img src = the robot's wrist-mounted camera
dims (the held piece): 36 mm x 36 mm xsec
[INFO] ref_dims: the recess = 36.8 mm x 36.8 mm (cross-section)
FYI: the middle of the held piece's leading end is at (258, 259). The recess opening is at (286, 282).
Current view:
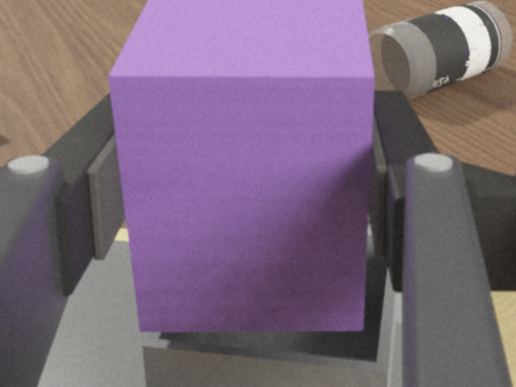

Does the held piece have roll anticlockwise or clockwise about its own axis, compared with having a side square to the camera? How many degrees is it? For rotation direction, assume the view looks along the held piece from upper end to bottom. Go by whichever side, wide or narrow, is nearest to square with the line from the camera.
5 degrees clockwise
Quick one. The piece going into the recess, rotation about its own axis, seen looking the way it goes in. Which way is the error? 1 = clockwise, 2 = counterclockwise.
2
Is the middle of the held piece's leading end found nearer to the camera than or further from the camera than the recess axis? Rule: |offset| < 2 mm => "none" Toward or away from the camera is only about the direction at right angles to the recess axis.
none
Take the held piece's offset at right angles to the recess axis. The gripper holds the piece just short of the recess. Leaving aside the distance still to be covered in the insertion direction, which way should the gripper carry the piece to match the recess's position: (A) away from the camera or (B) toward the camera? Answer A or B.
A
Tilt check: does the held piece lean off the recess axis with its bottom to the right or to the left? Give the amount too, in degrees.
0 degrees
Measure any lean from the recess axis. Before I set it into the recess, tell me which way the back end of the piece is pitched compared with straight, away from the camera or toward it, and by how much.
Toward the camera by 4°
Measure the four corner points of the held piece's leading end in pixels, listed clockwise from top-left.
(174, 202), (353, 202), (363, 331), (139, 332)
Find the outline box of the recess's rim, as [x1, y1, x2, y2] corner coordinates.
[157, 221, 391, 362]
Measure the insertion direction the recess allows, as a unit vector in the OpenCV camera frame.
[-0.02, 0.92, 0.38]
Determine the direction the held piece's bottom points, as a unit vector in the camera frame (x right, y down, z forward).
[-0.02, 0.89, 0.45]
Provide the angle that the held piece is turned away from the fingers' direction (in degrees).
79
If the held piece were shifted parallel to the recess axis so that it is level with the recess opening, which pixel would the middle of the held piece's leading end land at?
(259, 287)
